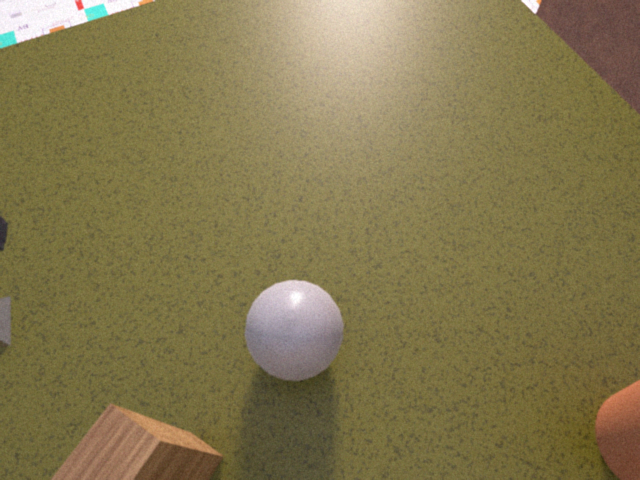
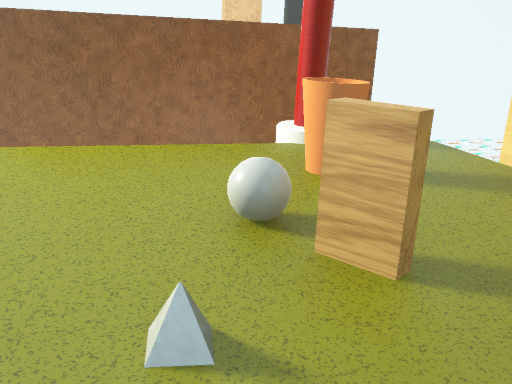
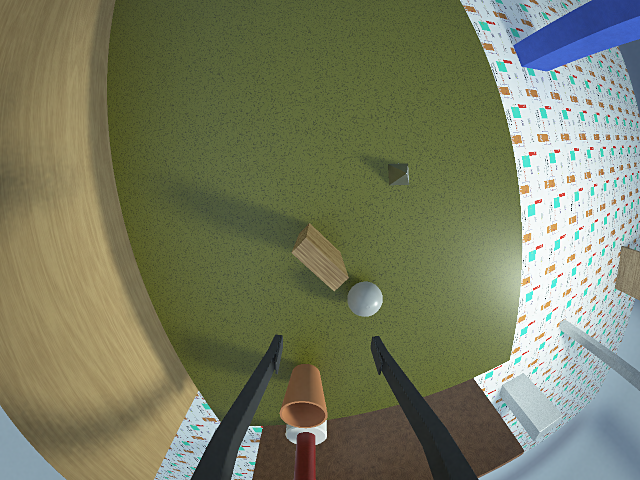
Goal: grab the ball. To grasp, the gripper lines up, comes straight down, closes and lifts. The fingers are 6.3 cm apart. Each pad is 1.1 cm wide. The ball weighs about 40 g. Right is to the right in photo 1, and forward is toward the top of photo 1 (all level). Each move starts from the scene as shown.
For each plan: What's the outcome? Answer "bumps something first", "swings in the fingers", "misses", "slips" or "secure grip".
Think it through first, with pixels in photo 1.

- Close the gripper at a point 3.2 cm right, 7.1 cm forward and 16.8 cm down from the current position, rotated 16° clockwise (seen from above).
Open fingertips: (281, 387) and (296, 267)
Their height above the table: 2.9 cm
Way in: clear.
The fingers overlap it by 2.1 cm from their tips.
Width at the pads: 4.9 cm
Once gripped, the pads press on it about 10° from head-on.
Weight: about 40 g
Center of mass: (294, 329), 0.2 cm horizontally from the middle of where it's gripped
The pads can hold that.
Answer: secure grip

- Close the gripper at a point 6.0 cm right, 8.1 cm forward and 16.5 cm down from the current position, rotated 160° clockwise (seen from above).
Open fingertips: (311, 254) and (376, 354)
Their height above the table: 3.2 cm
Way in: clear.
The fingers overlap it by 0.4 cm from their tips.
They meet a corner or a slope.
That's too steep for friction to hold.
Answer: slips

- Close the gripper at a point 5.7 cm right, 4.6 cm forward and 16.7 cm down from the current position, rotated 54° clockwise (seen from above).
Open fingertips: (293, 423) and (381, 327)
Their height above the table: 3.0 cm
Way in: clear.
Between the pads: nothing. They close 0.3 cm to the side of it.
Answer: misses

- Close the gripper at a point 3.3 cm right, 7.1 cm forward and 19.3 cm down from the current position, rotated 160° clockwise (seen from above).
Open fingertips: (266, 291) and (321, 386)
Their height above the table: 0.5 cm
Way in: clear.
The fingers overlap it by 4.6 cm from their tips.
Width at the pads: 5.0 cm
Once gripped, the pads press on it head-on.
Weight: about 40 g
Center of mass: (294, 329), 0.1 cm horizontally from the middle of where it's gripped
The pads can hold that.
Answer: secure grip

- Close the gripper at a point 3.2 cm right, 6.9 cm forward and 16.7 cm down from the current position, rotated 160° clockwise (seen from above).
Open fingertips: (259, 278) and (318, 382)
Their height above the table: 3.0 cm
Way in: clear.
The fingers overlap it by 2.0 cm from their tips.
Width at the pads: 4.8 cm
Once gripped, the pads press on it about 10° from head-on.
Weight: about 40 g
Center of mass: (294, 329), 0.3 cm horizontally from the middle of where it's gripped
The pads can hold that.
Answer: secure grip

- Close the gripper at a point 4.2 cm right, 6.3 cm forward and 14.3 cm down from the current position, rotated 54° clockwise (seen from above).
Open fingertips: (254, 374) and (352, 277)
Their height above the table: 5.5 cm
Way in: clear.
Between the pads: nothing. They close 0.5 cm short of it.
Answer: misses
